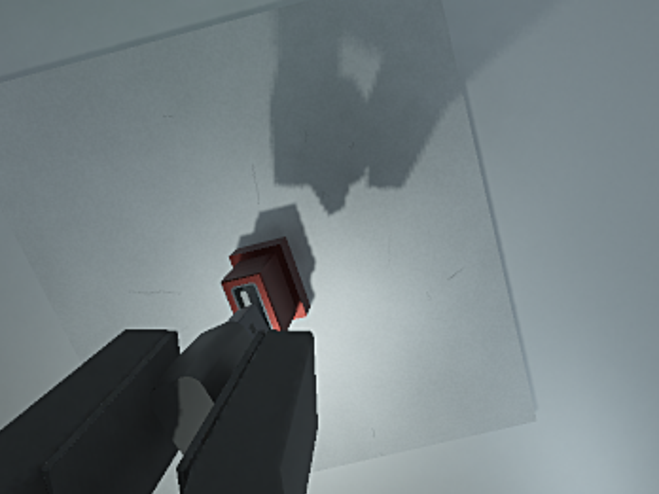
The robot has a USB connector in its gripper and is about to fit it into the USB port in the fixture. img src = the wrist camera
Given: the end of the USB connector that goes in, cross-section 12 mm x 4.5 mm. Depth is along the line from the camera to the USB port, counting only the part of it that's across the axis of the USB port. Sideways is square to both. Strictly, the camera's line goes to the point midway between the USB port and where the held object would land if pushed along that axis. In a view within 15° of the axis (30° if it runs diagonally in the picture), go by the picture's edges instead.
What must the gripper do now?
Tilt the USB connector's back end 3° right, pivoting on its leading end. Turn it 11° clockwise, as seen from its back end. Shift the USB connector 3.7 mm left and 5.6 mm away from the camera. Then slide it straight in.
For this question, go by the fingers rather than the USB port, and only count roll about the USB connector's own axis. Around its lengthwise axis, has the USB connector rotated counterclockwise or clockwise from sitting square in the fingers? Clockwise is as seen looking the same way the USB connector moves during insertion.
Counterclockwise
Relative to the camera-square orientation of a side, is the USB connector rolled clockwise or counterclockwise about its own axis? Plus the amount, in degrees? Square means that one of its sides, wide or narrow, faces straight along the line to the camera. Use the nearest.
28° clockwise
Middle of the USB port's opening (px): [252, 310]
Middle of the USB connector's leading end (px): [259, 331]
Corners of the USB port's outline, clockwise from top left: [232, 289], [253, 283], [272, 331], [251, 336]
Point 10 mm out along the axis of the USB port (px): [238, 332]
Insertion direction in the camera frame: [-0.03, -0.28, 0.96]
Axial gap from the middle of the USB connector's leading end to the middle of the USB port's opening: 14.5 mm
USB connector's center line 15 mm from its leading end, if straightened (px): [234, 373]
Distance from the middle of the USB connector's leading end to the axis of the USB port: 6.7 mm
